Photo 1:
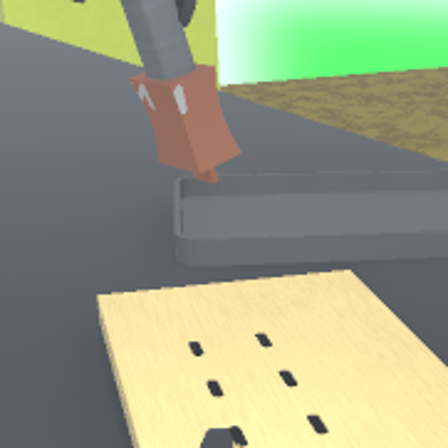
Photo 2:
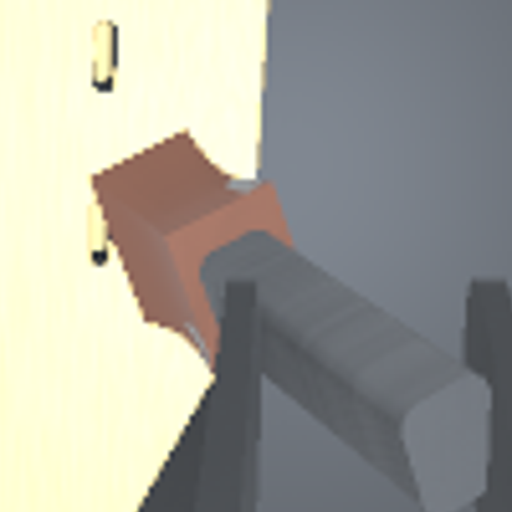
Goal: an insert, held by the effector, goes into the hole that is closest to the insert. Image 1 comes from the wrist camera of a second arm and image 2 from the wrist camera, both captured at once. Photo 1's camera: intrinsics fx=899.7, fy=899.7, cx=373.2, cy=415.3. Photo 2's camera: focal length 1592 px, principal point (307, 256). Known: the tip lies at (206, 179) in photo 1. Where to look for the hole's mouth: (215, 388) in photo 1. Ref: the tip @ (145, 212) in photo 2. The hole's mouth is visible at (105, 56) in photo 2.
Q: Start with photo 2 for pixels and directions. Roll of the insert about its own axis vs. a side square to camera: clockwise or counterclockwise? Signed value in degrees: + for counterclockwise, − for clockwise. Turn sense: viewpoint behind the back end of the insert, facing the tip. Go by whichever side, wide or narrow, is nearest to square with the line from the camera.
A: -29

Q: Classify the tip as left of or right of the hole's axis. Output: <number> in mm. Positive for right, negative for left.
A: -3

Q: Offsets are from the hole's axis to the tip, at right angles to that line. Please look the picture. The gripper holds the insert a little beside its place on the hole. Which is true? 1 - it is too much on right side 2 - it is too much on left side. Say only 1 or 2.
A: 2

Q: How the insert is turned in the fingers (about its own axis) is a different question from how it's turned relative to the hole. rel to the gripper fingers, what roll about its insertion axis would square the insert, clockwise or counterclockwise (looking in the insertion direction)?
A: clockwise

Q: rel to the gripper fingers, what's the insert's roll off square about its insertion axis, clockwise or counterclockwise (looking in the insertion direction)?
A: counterclockwise

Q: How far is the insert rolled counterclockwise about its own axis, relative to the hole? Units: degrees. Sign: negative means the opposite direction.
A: 22

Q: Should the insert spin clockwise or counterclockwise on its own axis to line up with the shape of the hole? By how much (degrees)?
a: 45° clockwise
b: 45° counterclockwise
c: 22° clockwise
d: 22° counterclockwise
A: c

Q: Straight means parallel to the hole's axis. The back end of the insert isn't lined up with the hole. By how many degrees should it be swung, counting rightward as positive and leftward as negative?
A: -15°

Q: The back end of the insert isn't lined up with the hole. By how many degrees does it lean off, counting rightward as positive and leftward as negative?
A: +15°
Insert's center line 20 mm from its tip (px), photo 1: (182, 107)
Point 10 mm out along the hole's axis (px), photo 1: (213, 358)
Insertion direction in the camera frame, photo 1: [-0.03, 0.88, 0.48]
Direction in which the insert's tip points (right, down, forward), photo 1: [0.20, 0.78, 0.59]
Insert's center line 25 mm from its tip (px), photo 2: (231, 277)
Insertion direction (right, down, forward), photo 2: [-0.23, -0.38, 0.89]
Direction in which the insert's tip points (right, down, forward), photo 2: [-0.48, -0.32, 0.82]
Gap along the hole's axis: 63 mm
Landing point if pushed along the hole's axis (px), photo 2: (92, 72)
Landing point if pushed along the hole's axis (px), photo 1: (219, 383)

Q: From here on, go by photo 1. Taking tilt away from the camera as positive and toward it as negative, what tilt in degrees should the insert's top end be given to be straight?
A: +6°
